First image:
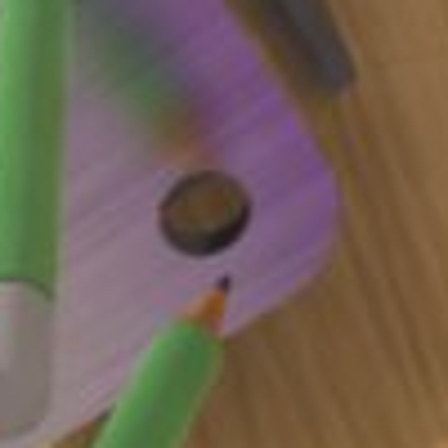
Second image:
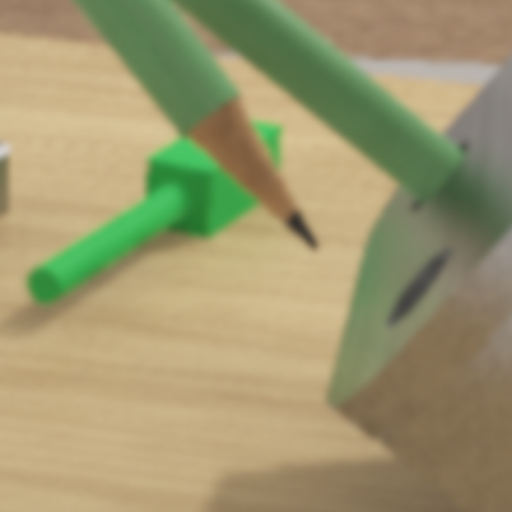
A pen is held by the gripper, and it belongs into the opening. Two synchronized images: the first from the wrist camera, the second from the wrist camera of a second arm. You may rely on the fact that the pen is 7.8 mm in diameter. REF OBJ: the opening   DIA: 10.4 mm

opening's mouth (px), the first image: [204, 214]
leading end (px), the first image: [227, 278]
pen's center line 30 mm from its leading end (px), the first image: [152, 416]
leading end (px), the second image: [316, 248]
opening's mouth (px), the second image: [418, 287]
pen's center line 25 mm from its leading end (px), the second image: [164, 56]
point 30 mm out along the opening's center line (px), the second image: [189, 103]
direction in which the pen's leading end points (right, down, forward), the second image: [0.62, 0.79, 0.02]
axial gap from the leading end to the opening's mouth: 10.6 mm
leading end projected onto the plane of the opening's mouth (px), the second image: [397, 312]
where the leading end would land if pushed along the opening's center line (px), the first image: [224, 233]
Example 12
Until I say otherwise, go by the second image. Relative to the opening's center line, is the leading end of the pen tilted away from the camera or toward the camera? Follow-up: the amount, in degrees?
toward, 9°
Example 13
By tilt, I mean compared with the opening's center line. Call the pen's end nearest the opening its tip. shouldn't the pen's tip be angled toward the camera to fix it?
no
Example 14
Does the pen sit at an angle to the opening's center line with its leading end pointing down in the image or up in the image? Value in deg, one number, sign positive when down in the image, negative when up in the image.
13
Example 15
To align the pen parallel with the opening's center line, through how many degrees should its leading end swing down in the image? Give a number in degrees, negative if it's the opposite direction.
-13
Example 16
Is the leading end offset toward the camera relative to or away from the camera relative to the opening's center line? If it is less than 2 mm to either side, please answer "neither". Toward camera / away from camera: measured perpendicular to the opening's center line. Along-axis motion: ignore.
neither
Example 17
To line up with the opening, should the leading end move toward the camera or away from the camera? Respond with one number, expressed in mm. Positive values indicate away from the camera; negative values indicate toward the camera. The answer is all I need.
-0.6
